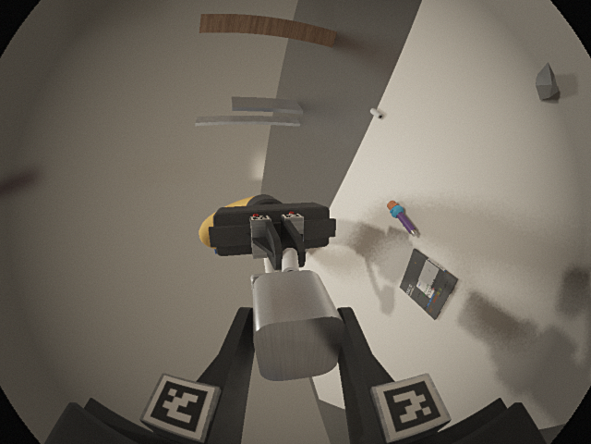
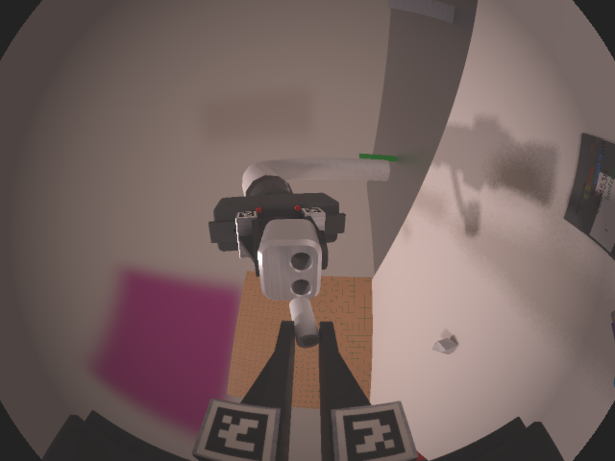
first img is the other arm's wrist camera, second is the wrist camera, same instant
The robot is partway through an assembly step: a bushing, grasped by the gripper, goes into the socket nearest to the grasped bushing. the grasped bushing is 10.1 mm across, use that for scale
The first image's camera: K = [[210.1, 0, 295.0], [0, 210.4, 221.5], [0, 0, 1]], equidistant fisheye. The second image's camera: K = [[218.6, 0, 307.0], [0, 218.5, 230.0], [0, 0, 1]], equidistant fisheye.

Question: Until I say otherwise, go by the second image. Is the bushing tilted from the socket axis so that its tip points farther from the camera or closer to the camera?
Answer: Closer
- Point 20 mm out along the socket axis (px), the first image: (292, 267)
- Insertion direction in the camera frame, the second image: [-0.08, -0.36, 0.93]
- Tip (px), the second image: (299, 304)
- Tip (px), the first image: (290, 274)
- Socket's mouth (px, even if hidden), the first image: (298, 286)
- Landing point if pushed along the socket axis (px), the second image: (298, 284)
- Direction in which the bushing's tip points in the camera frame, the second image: [-0.19, -0.45, 0.87]
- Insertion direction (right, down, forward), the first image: [0.16, 0.28, -0.95]
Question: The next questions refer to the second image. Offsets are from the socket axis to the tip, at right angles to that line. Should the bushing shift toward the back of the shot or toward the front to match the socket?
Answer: Toward the back
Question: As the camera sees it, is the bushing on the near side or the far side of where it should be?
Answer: the near side
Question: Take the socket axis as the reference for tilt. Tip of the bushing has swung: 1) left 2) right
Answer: 1
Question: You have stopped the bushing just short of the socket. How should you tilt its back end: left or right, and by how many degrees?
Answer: Left, 6°
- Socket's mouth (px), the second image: (301, 288)
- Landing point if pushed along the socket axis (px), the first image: (295, 290)
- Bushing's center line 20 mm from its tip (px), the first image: (289, 256)
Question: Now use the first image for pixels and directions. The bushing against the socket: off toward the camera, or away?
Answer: away
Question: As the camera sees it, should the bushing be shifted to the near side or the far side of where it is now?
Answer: the near side
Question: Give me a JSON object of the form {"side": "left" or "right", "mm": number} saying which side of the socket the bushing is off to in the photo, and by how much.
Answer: {"side": "left", "mm": 2}
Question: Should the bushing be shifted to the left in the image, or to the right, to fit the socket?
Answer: It should be shifted to the right.
